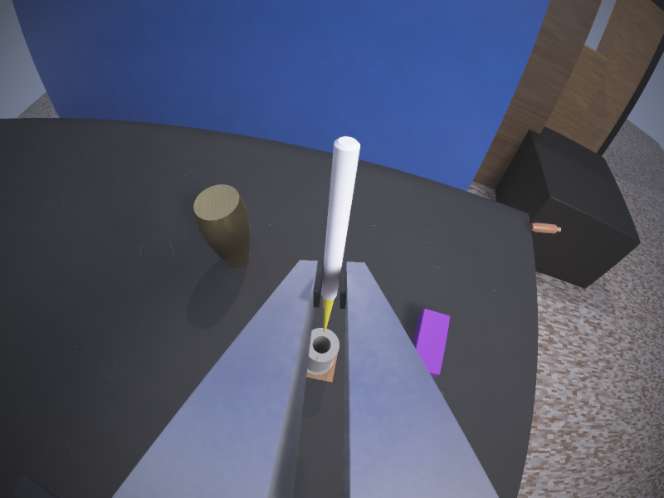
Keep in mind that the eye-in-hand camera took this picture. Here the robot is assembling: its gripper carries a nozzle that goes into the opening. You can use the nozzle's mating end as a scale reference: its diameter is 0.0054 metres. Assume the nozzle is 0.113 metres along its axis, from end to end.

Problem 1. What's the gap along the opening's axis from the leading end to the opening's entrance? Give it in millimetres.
Can't tell exactly when looking along the axis: roughly 1 to 20 mm. A look from the side would settle it.
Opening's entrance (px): (321,344)
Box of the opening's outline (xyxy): [312, 336, 330, 353]
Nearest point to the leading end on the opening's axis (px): (324,338)
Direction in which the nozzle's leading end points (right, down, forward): [-0.07, 0.64, 0.76]

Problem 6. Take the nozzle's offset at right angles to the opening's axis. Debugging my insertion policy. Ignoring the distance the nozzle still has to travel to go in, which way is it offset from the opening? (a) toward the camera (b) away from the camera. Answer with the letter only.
b

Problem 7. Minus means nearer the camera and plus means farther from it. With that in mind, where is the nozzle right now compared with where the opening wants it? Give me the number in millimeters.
+4 mm
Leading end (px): (324,331)
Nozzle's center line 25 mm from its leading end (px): (327,309)

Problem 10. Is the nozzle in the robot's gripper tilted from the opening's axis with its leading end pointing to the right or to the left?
Right

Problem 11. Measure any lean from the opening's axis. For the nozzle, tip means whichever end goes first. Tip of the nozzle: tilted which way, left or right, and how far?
5° to the right
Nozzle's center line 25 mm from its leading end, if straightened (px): (329,316)
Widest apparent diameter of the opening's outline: 18 px
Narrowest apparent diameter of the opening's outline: 17 px

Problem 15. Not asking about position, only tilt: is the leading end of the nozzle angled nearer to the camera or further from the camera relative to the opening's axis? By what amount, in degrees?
6 degrees nearer
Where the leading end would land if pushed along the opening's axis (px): (322,338)
